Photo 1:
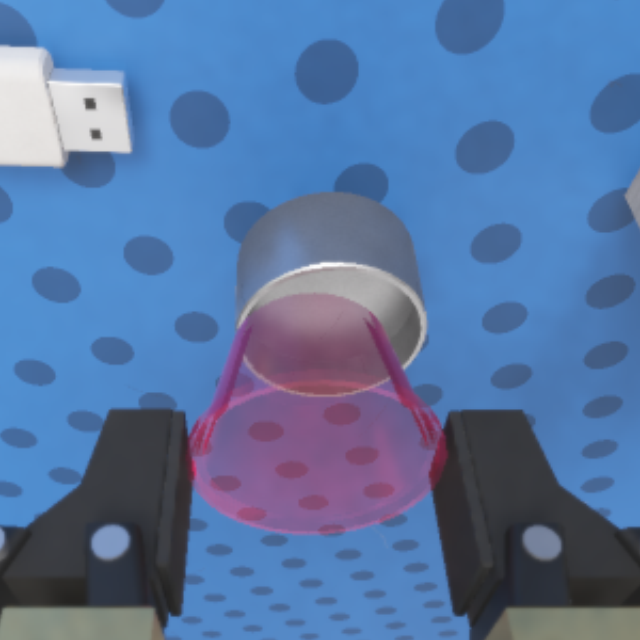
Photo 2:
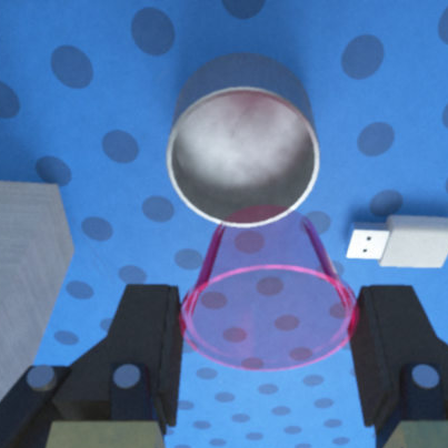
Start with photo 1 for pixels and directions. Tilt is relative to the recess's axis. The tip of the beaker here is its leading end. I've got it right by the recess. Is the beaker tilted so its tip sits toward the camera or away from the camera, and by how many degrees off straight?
Tip away from the camera, 4°
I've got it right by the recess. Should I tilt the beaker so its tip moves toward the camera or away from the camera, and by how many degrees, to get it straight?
Tip toward the camera, 4°
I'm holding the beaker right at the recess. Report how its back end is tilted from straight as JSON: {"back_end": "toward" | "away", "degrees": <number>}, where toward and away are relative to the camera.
{"back_end": "toward", "degrees": 4}
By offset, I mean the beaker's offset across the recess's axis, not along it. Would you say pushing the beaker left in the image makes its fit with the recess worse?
Yes
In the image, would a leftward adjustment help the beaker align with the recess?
No
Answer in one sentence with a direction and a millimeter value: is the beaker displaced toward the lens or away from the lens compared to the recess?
It is displaced 13.7 mm toward the lens.
